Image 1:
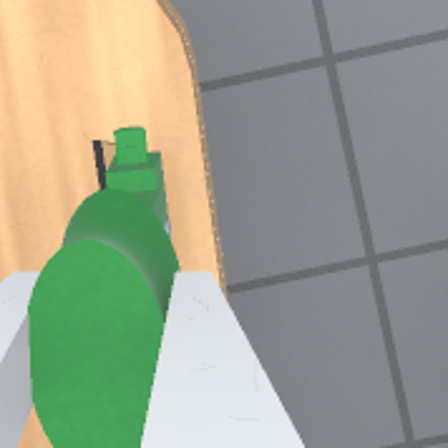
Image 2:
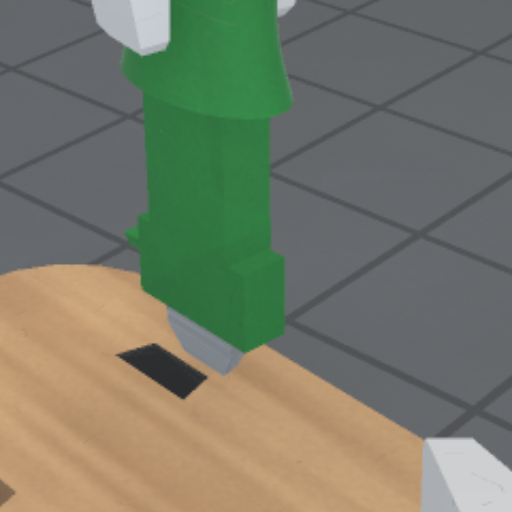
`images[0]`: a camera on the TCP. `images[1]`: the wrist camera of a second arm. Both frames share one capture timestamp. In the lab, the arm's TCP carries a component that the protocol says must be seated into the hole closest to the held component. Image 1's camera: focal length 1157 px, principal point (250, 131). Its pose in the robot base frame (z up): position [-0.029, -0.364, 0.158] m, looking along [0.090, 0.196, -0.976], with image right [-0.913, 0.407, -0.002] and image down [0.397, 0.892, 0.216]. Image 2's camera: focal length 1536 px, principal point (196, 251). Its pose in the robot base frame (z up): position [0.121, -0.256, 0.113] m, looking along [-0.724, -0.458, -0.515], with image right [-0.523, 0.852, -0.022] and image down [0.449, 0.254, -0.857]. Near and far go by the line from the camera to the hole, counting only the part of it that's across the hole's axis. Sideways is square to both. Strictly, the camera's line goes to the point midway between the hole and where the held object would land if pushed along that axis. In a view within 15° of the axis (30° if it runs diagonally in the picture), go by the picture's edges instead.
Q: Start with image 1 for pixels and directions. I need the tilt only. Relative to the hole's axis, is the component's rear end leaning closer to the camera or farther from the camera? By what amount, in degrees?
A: closer, 1°
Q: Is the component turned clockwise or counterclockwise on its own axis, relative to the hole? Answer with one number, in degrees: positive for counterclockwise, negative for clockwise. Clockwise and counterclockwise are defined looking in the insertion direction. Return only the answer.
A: -1
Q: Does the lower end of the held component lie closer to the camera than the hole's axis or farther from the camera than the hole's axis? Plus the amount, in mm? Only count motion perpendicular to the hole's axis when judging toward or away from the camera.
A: farther, 1.6 mm
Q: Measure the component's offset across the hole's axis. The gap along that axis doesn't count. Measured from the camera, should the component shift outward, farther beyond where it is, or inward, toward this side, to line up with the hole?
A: Inward
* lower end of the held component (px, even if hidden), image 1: (150, 208)
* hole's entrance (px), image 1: (117, 181)
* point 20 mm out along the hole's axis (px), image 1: (97, 227)
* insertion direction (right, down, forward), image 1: [0.00, -0.22, 0.98]
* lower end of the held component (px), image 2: (212, 359)
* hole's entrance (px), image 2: (165, 368)
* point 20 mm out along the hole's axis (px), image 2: (158, 214)
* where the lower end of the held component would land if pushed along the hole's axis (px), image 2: (213, 368)
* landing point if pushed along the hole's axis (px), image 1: (150, 205)
